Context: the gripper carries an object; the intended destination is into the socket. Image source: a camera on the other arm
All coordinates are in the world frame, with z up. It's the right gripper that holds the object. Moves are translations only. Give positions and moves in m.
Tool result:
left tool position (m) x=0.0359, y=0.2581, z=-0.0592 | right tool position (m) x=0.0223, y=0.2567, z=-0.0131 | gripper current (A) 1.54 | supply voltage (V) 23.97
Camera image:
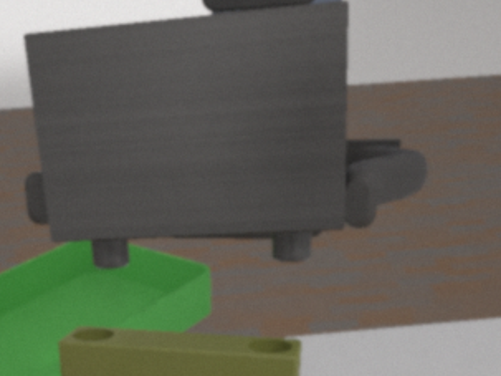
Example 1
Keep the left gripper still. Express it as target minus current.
x=0.0000, y=0.0000, z=0.0000
